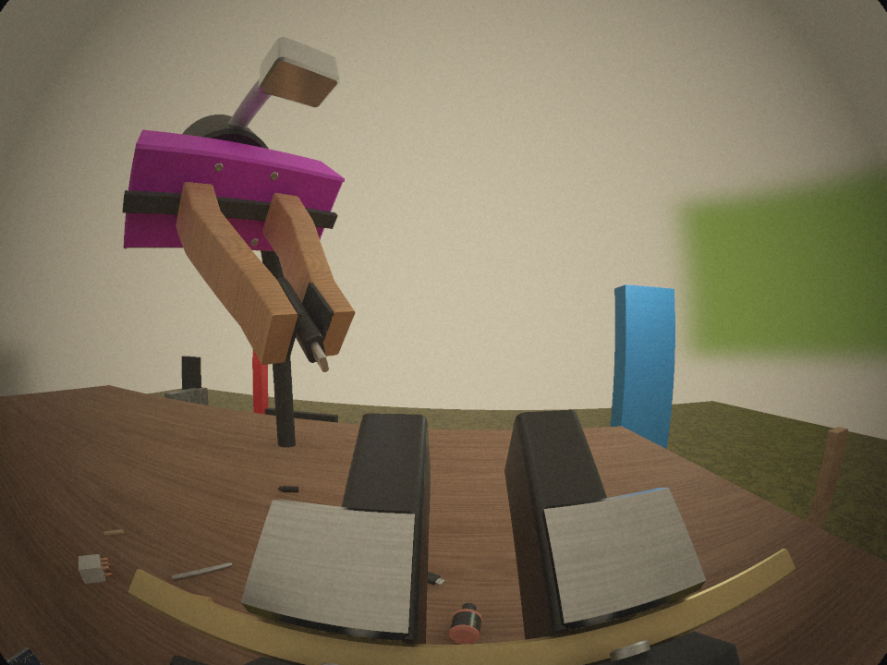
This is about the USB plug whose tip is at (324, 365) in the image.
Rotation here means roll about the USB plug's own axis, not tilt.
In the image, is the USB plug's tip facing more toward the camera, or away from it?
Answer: Toward
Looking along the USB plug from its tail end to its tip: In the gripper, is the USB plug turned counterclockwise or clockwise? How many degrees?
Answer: Clockwise, 27°
